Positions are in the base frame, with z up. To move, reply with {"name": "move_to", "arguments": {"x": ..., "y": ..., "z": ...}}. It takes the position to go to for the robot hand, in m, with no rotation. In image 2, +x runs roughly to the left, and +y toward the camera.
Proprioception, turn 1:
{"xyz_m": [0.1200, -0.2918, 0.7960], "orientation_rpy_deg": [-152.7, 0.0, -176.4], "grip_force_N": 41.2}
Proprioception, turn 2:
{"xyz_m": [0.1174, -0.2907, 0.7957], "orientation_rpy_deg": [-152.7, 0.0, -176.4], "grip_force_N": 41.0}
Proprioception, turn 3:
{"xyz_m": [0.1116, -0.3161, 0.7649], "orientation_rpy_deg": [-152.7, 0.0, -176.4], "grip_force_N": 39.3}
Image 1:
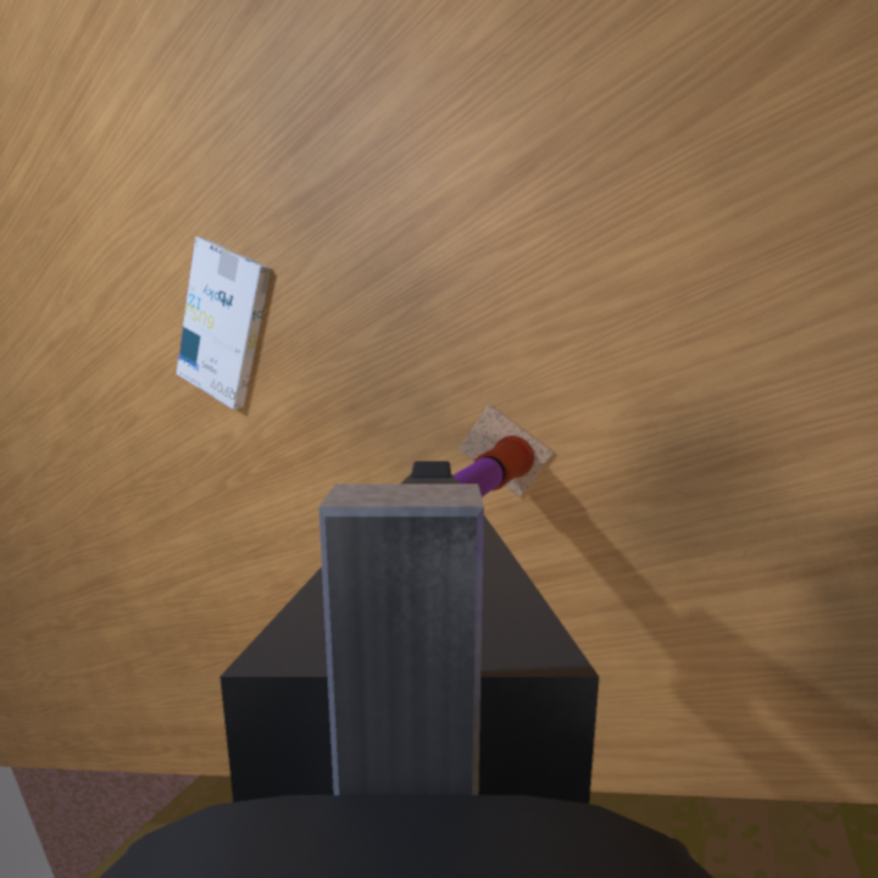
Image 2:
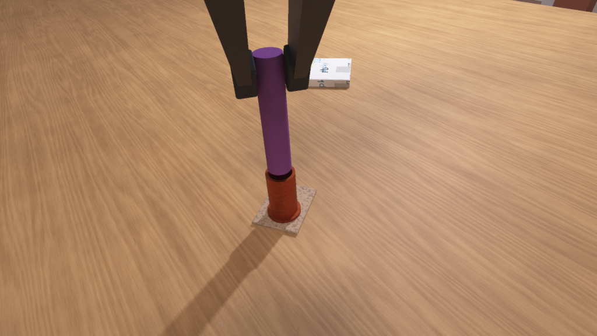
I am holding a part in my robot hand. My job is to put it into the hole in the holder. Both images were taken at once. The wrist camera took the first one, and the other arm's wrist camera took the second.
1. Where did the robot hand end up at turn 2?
[0.1174, -0.2907, 0.7957]
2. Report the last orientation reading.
[-152.7, 0.0, -176.4]
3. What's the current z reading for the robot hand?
0.7649 m
